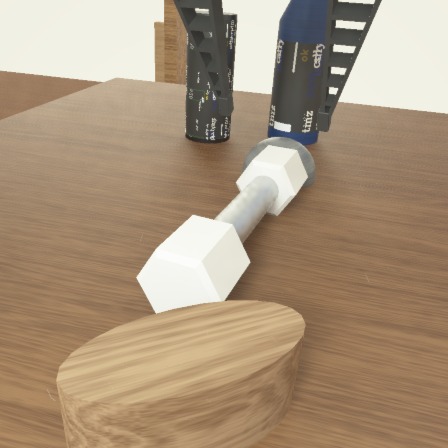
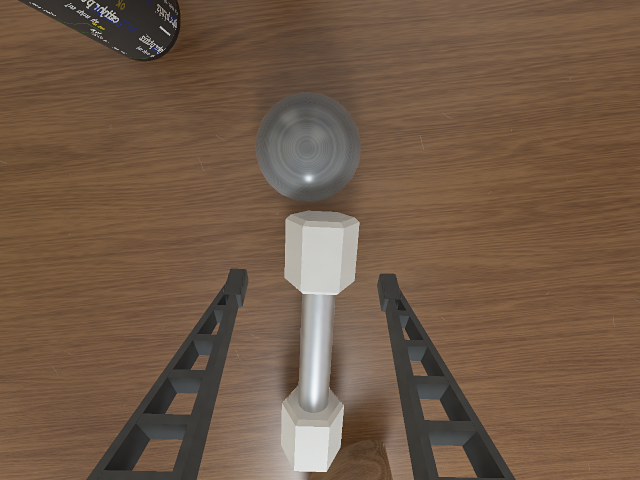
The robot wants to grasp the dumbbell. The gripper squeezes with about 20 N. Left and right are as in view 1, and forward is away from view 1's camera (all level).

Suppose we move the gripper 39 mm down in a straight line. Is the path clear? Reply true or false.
true
